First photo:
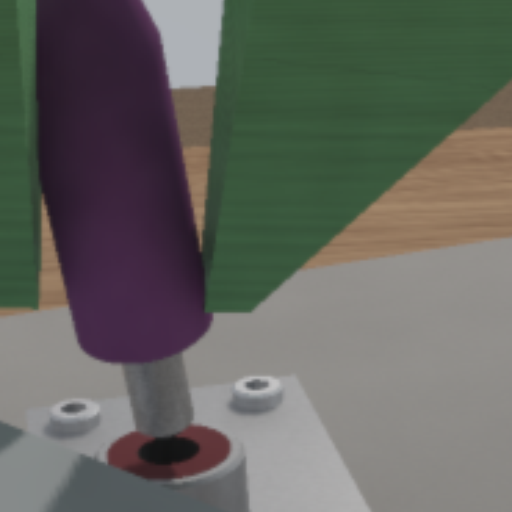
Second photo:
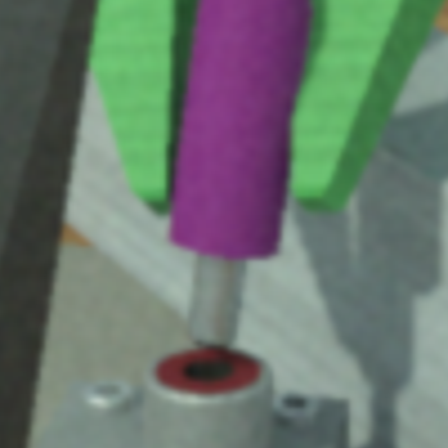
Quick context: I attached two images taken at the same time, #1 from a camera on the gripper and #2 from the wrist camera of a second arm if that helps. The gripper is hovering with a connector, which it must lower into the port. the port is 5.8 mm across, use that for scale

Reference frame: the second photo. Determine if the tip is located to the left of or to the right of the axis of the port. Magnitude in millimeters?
right, 0.2 mm
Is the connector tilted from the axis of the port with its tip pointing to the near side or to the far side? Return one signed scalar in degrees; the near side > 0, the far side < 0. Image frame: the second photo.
+9
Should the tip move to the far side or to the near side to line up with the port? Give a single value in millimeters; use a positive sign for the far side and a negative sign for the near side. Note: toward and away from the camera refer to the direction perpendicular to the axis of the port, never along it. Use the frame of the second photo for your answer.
-0.7
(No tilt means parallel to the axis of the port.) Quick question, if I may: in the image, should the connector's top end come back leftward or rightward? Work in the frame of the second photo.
It should come back 8° leftward.
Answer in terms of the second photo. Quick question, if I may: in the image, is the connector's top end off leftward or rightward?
It is off 8° rightward.
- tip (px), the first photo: (165, 425)
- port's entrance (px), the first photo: (168, 450)
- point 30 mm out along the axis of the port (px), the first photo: (138, 134)
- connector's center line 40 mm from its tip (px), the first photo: (79, 17)
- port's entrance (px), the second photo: (208, 371)
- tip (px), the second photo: (210, 344)
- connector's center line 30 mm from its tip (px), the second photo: (247, 71)
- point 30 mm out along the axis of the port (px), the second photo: (205, 109)
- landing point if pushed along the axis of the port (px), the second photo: (210, 368)
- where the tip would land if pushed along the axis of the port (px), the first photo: (168, 454)
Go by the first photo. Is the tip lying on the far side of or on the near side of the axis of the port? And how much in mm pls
near side, 0.7 mm
